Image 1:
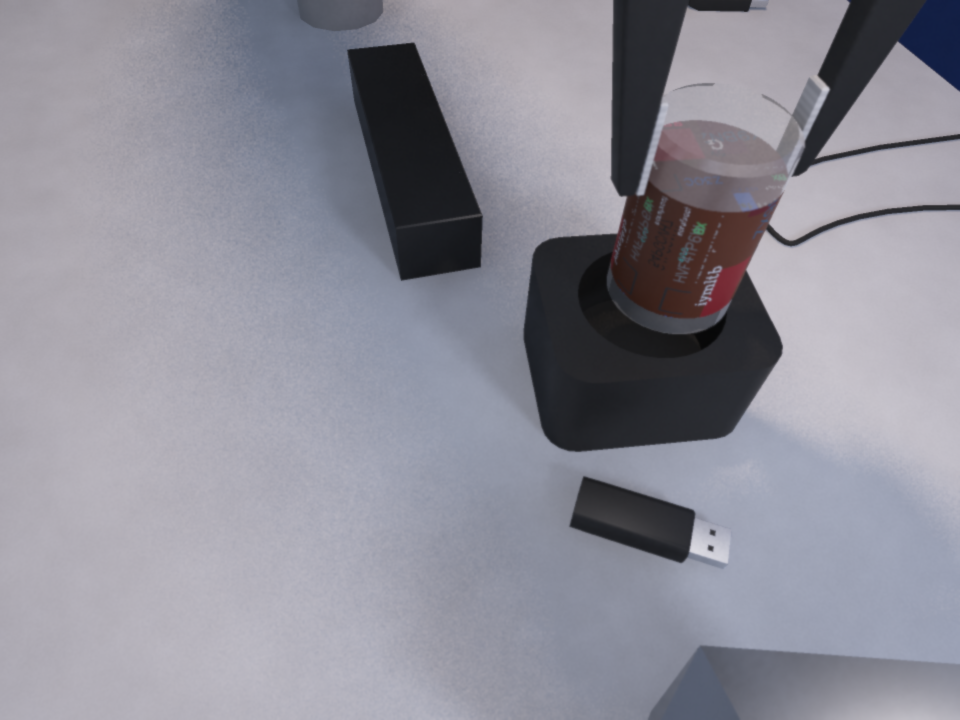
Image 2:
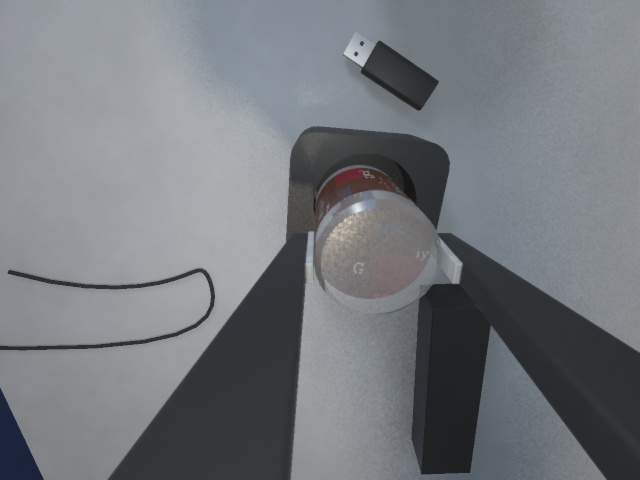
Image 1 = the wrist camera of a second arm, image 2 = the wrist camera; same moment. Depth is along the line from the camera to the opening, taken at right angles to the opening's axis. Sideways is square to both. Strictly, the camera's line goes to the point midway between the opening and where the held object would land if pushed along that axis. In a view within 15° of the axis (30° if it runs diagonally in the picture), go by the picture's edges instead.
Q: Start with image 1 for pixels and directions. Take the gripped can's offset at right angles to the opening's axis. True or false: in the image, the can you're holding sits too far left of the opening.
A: False
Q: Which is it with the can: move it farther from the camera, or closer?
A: Move it closer to the camera, 1.9 mm.
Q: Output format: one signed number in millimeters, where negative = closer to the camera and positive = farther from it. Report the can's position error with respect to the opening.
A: 1.9
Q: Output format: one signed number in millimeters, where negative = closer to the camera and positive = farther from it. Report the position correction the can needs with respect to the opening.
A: -1.9
